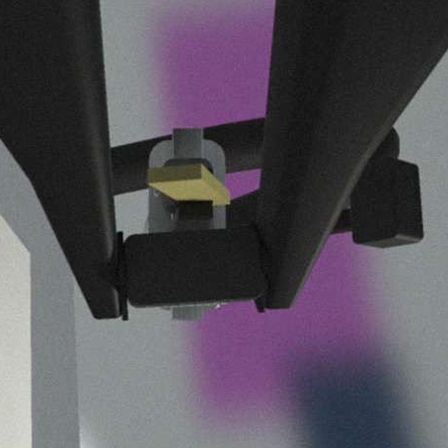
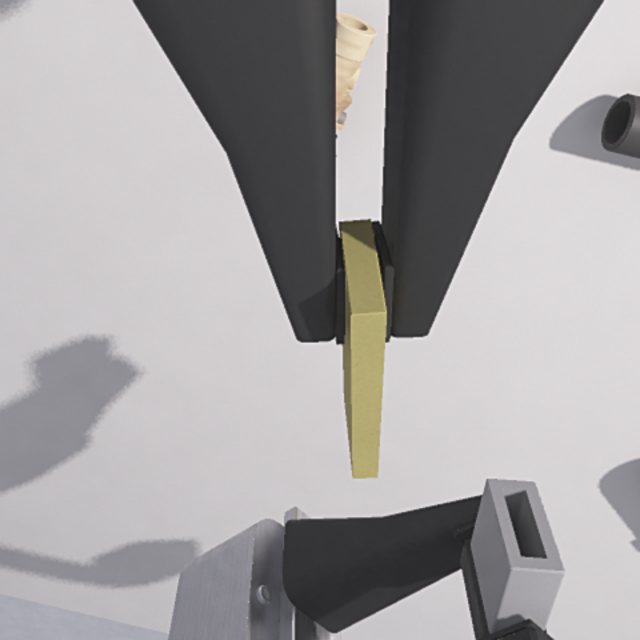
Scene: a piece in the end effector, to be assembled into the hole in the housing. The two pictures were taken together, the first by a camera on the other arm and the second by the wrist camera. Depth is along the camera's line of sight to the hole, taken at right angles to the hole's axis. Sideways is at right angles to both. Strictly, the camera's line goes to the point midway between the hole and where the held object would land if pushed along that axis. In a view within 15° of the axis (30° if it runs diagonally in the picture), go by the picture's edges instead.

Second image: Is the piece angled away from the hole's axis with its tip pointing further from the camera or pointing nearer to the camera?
Further
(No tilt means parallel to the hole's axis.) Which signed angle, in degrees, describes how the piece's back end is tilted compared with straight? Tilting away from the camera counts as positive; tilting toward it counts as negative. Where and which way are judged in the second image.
-20.2°
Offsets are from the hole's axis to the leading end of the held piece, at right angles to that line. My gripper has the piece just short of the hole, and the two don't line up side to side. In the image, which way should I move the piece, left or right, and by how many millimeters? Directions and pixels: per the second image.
Right, 35.7 mm
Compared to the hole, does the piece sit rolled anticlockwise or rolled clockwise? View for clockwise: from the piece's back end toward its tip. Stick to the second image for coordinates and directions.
Anticlockwise
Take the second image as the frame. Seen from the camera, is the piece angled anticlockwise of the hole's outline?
Yes
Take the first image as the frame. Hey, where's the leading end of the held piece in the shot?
(173, 173)
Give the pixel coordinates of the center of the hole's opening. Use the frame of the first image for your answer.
(179, 283)
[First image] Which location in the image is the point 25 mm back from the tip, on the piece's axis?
(191, 186)
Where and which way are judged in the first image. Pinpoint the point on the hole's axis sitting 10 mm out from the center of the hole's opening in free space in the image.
(176, 288)
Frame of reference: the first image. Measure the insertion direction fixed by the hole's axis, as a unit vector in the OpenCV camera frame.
[-0.05, -0.18, -0.98]
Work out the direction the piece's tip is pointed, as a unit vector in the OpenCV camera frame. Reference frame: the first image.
[-0.37, -0.06, -0.93]
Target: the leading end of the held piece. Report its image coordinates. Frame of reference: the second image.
(360, 436)
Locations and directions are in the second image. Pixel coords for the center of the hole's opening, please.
(523, 521)
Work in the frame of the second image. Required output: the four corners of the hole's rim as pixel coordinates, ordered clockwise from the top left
(501, 488), (525, 489), (547, 558), (520, 556)
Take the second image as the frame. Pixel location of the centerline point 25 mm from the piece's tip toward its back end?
(360, 374)
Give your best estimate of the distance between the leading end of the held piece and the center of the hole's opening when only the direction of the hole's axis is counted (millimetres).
26.1
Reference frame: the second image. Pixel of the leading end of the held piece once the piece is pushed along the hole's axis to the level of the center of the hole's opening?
(350, 521)
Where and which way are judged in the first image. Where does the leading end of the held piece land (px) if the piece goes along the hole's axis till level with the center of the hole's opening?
(181, 142)
